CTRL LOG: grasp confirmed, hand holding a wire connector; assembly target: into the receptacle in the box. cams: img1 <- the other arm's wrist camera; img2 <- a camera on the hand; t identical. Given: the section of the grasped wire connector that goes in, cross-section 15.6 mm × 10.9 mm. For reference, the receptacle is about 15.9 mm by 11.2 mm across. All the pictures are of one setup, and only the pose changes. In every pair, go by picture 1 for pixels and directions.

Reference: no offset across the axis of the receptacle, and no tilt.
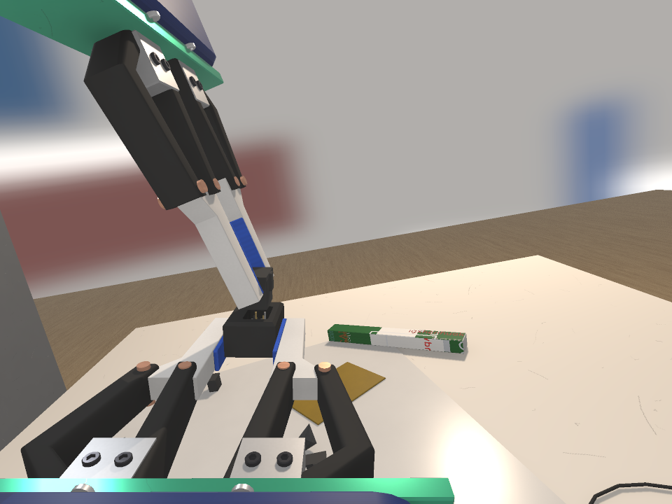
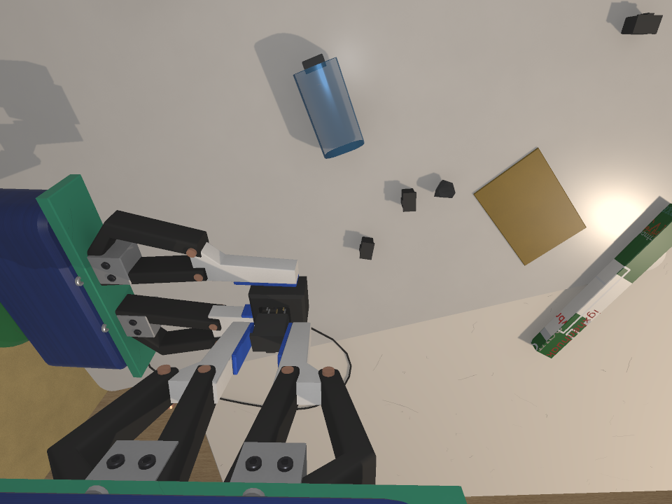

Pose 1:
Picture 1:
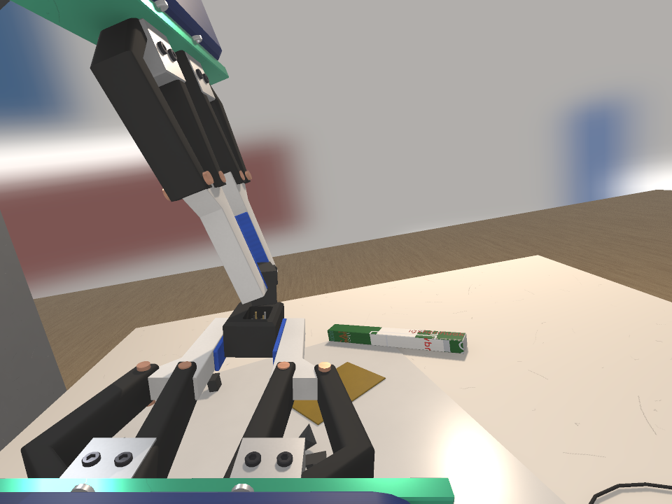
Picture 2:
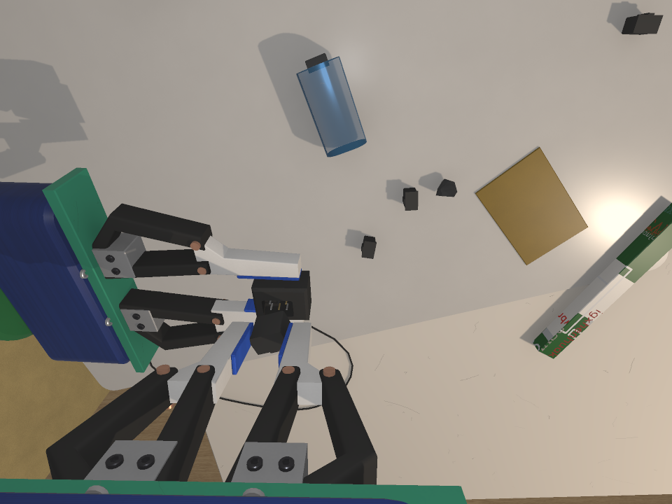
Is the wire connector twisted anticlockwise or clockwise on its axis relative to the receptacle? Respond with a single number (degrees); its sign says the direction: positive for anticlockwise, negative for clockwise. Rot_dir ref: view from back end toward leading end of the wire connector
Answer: 19

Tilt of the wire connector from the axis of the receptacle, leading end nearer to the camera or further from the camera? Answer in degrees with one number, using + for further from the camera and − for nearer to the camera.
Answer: 0

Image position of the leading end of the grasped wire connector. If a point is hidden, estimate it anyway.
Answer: (262, 299)

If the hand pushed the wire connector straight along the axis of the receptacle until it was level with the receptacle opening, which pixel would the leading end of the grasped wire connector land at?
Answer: (262, 313)

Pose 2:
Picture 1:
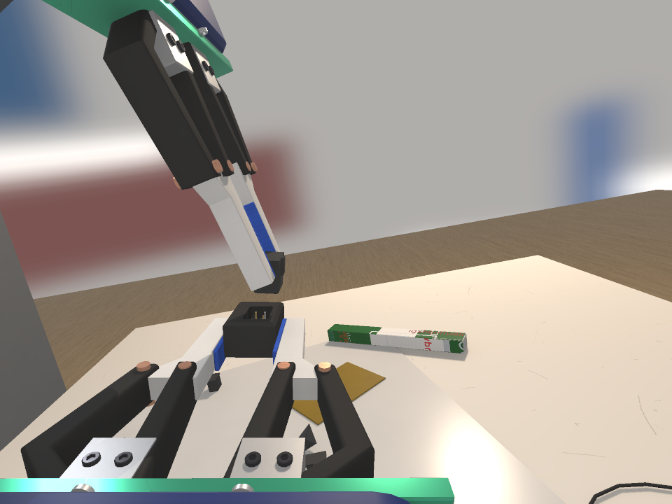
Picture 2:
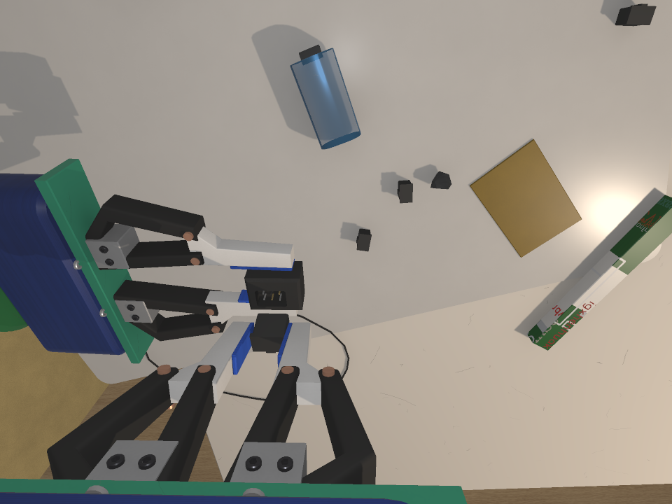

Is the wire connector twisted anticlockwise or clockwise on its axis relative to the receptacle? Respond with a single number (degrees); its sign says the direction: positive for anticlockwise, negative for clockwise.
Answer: 0

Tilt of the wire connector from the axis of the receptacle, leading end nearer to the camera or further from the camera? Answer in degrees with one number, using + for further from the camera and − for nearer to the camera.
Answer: 1

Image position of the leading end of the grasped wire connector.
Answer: (269, 288)

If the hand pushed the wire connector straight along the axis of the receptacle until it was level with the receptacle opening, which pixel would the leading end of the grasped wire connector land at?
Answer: (269, 310)

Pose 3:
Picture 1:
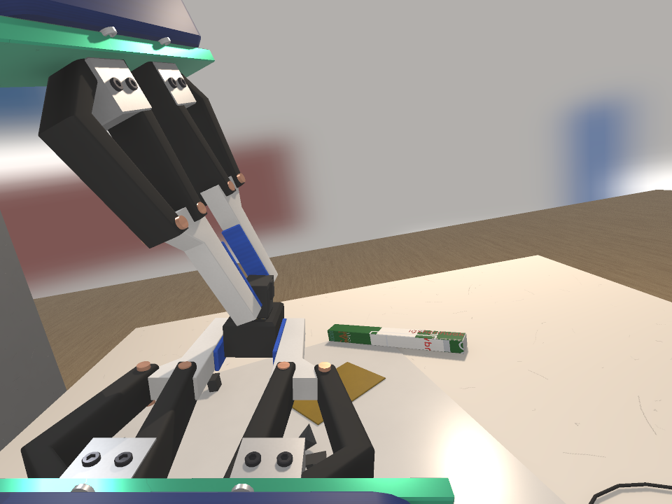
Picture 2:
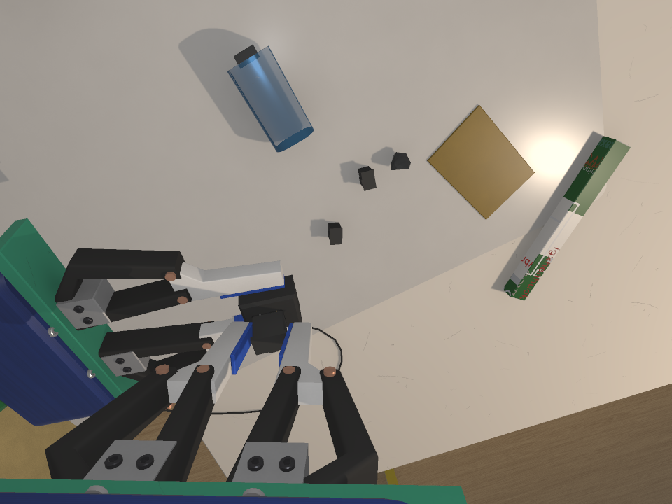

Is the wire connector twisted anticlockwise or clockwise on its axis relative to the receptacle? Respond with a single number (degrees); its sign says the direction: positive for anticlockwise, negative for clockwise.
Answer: 0

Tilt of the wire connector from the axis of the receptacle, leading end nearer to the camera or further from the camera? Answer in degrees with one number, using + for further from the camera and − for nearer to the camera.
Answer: 0

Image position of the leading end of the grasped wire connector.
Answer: (258, 312)

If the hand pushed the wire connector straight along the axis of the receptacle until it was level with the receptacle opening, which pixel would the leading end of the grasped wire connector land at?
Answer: (258, 312)

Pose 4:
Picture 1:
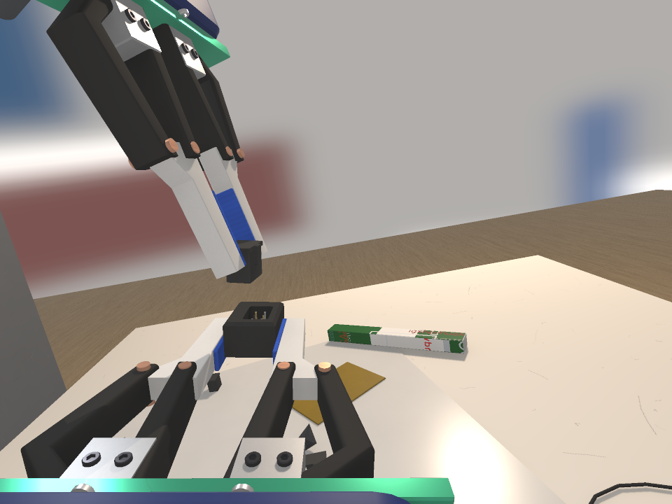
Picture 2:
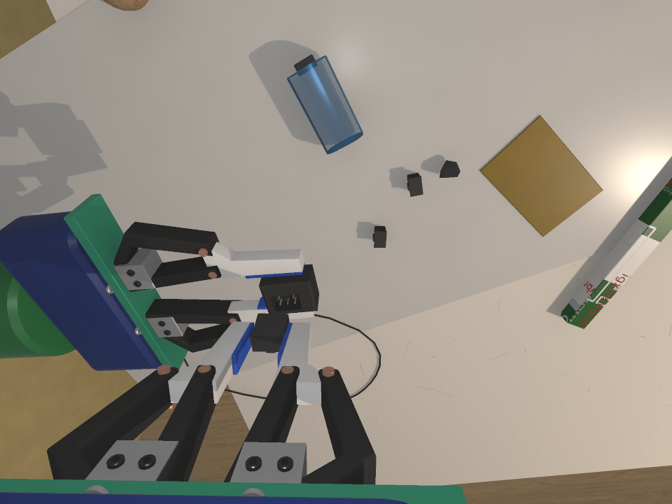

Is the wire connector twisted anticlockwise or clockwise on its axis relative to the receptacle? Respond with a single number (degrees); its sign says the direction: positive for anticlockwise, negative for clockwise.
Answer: -8

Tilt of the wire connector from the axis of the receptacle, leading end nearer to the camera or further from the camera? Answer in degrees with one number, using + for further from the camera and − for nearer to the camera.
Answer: 0

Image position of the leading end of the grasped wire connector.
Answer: (245, 278)

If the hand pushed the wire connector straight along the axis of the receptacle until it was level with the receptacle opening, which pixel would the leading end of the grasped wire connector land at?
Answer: (246, 314)

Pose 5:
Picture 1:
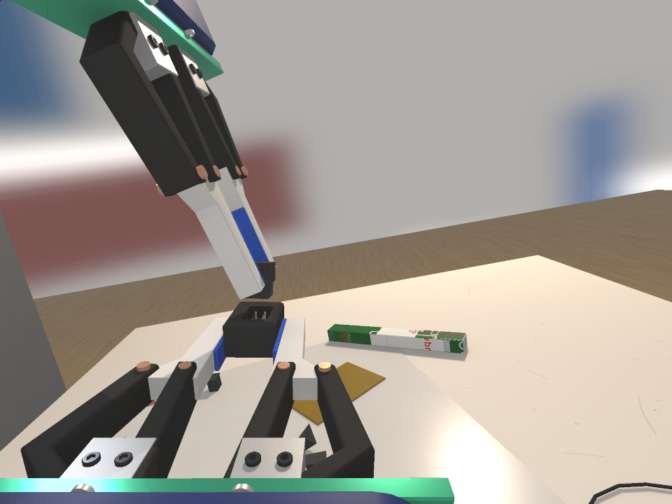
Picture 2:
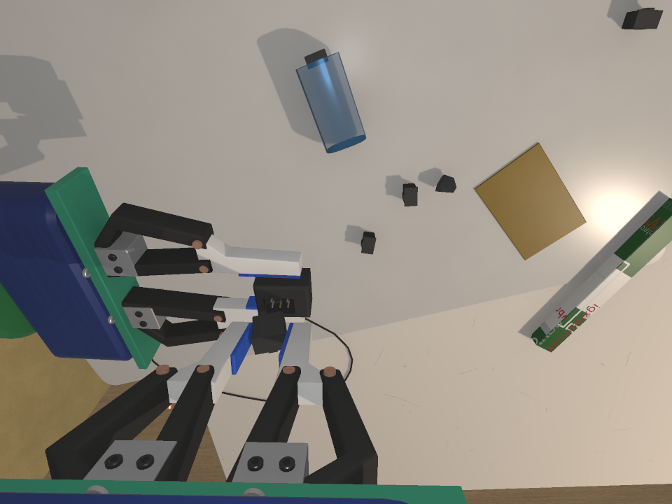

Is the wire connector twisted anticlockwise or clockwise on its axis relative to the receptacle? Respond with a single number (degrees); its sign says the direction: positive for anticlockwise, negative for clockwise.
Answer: 3

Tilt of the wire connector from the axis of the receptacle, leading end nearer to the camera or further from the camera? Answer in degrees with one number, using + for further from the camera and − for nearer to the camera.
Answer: -12

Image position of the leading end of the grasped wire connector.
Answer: (258, 296)

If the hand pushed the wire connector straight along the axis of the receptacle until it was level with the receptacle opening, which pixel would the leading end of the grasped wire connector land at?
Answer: (259, 315)
